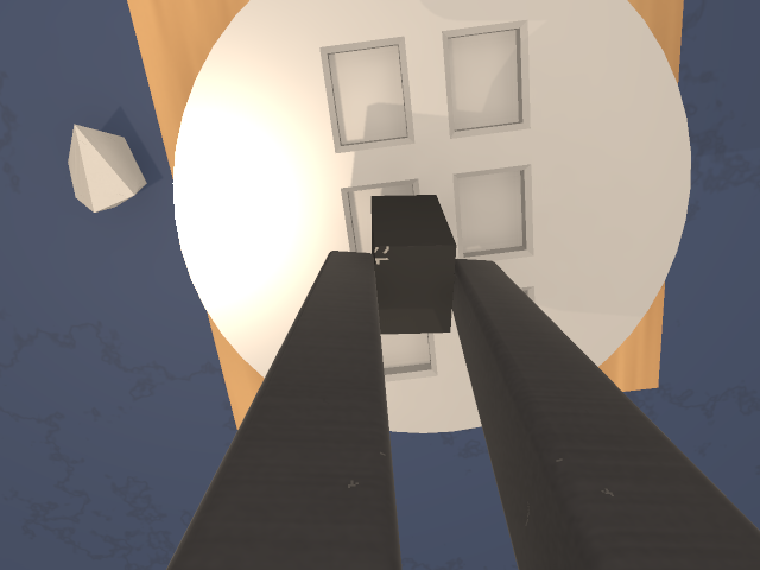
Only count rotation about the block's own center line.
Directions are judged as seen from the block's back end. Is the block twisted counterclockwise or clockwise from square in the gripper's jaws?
counterclockwise
